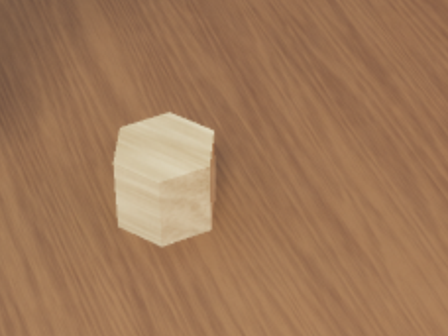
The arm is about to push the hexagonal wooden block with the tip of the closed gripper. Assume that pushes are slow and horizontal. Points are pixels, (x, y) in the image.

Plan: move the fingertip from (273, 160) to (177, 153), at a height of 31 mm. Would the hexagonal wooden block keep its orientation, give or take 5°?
No.
